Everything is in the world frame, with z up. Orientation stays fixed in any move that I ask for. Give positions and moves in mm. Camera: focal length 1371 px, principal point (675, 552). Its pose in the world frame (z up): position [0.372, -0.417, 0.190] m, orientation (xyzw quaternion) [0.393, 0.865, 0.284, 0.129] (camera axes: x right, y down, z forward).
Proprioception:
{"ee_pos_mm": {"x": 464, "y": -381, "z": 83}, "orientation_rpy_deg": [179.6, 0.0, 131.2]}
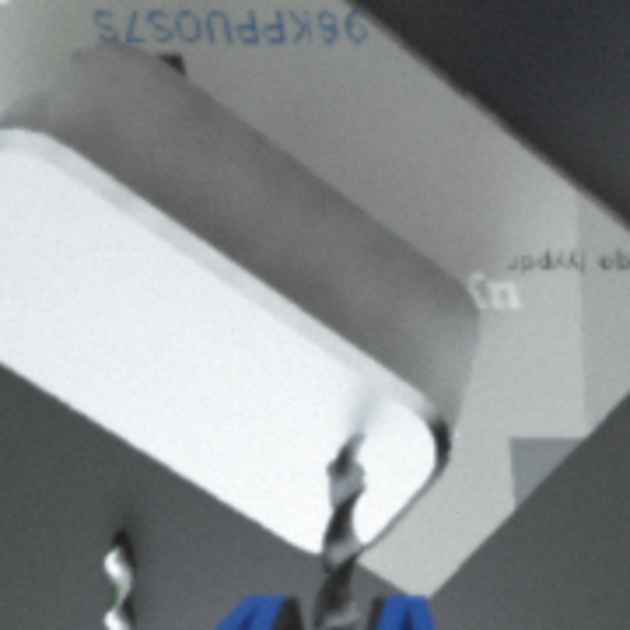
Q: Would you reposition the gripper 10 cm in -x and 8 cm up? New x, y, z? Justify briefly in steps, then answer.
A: Now at {"x": 464, "y": -381, "z": 83}
Move by {"x": -100, "y": 0, "z": 80}
x: 464 - 100 = 364
y: -381 + 0 = -381
z: 83 + 80 = 163
Answer: {"x": 364, "y": -381, "z": 163}
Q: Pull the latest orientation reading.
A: [179.6, 0.0, 131.2]
